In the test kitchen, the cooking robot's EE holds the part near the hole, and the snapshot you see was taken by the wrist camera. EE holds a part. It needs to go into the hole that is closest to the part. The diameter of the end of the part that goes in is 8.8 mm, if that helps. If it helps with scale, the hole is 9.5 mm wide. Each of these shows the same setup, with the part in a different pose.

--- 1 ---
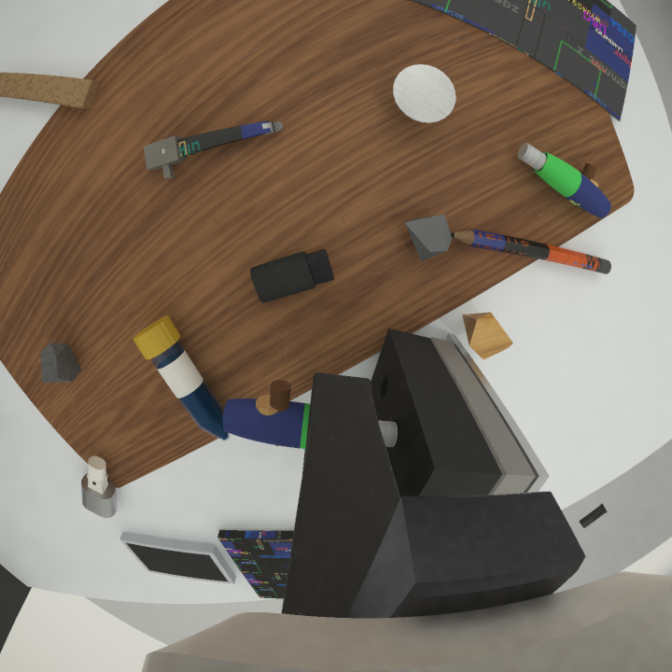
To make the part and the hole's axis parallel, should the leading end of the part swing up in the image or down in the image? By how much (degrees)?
4.7° down
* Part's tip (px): (394, 434)
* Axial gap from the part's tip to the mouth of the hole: 0.06 cm

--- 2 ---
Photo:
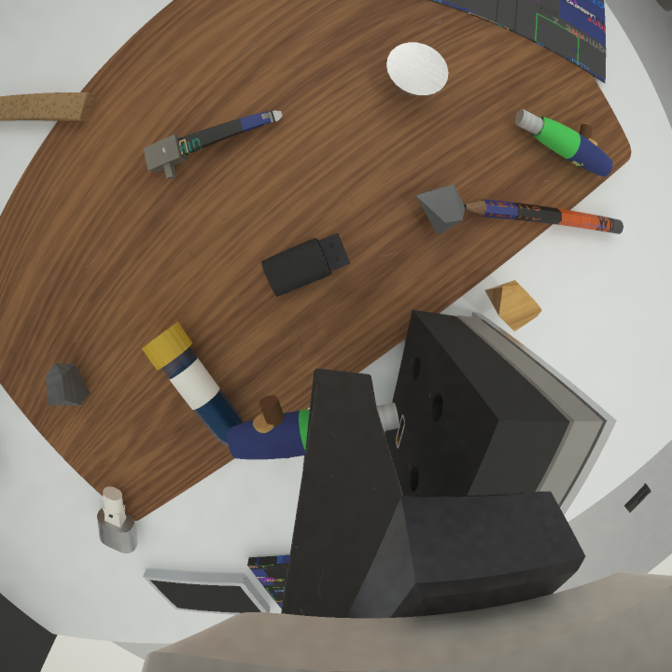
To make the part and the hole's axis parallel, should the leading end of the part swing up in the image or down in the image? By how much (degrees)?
16.9° down
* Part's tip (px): (396, 415)
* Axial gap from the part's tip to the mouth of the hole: 1.05 cm

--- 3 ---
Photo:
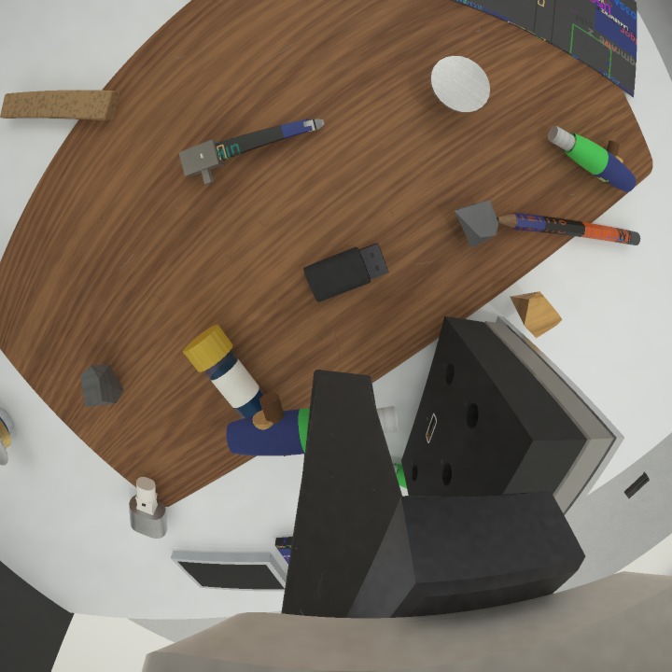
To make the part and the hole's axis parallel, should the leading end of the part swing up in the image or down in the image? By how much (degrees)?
13.8° down
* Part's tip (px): (396, 418)
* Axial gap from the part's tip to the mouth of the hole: 2.84 cm
